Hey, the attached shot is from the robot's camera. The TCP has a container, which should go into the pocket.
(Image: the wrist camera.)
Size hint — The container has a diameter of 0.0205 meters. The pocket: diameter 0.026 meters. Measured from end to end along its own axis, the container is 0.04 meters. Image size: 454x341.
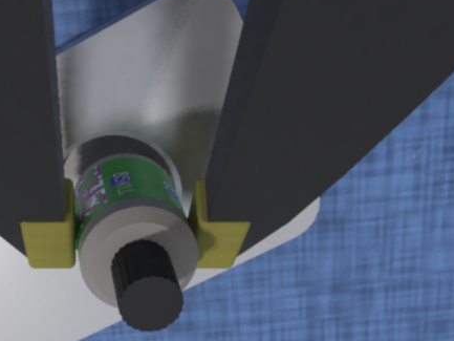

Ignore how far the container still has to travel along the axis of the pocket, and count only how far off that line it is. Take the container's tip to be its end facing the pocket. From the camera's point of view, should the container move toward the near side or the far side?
Toward the far side.

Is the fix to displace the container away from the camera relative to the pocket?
Yes

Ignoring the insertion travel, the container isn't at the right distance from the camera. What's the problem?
It's too close to the camera.

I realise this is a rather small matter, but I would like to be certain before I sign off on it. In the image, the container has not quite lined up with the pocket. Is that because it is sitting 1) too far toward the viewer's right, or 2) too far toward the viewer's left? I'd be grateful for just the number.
1

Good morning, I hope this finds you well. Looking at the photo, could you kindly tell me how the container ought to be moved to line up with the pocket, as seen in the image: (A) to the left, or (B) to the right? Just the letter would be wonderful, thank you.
A

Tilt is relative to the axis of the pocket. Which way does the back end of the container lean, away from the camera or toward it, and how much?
Away from the camera, 7 degrees.

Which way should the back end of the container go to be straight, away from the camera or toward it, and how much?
Toward the camera, 7 degrees.

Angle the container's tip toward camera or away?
away

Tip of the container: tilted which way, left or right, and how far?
4° to the left

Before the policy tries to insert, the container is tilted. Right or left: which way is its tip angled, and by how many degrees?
Left, 4 degrees

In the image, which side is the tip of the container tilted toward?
Left
